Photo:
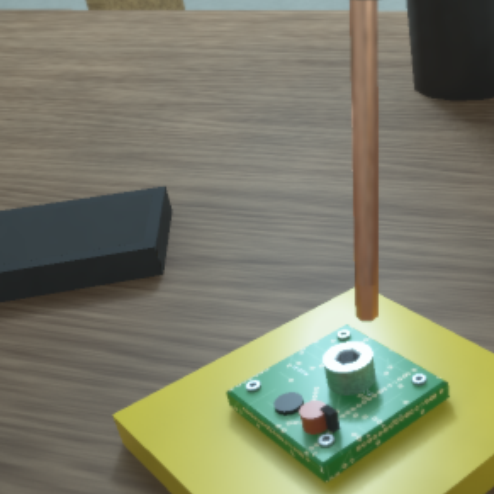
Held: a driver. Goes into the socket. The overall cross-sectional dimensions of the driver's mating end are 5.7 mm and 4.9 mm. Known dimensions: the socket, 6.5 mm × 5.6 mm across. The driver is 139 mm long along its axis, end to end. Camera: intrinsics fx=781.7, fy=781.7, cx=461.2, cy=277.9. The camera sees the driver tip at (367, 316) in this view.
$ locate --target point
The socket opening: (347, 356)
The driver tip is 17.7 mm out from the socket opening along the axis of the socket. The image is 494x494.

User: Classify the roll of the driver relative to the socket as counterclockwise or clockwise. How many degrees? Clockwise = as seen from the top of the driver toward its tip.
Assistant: Unclear from this view: somewhere between 22° clockwise and 11° counterclockwise. I'd look again from closer, or from another side.
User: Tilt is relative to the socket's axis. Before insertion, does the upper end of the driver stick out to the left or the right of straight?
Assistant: right
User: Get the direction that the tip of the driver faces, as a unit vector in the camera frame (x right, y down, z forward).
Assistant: [-0.05, 0.89, 0.46]
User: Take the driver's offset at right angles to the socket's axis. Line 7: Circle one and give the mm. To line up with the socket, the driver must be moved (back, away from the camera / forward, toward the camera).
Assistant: Back, away from the camera, 9.8 mm
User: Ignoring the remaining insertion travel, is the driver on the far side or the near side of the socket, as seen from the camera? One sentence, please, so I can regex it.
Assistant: It is on the near side.
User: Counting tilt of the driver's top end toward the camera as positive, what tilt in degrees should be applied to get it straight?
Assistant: 2°
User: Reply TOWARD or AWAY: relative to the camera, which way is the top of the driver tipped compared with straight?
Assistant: AWAY
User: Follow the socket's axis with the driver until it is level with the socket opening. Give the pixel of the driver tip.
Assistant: (375, 374)
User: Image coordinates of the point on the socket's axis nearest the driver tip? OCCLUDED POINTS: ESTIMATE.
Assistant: (338, 300)
